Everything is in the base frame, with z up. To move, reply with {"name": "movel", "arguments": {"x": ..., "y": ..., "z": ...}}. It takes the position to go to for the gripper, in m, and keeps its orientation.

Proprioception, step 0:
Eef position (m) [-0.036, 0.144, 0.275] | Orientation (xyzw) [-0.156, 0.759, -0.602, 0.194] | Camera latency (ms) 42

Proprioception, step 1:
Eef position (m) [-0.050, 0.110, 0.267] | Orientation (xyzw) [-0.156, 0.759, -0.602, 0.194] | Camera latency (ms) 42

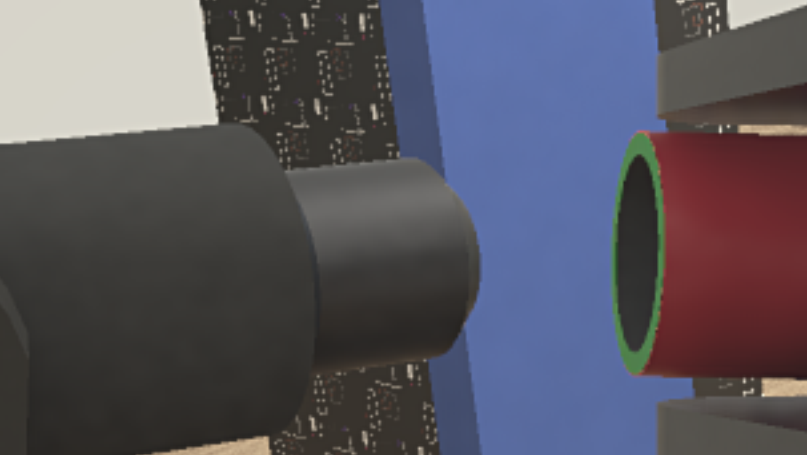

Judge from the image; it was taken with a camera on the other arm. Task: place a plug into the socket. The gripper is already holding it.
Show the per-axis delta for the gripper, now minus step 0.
[-0.014, -0.034, -0.008]
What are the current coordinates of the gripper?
[-0.050, 0.110, 0.267]
